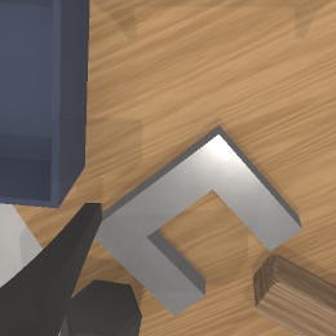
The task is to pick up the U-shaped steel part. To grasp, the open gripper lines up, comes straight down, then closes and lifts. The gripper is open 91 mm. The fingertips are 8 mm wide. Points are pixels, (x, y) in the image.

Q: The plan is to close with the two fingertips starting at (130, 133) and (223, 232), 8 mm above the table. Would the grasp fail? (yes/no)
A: no
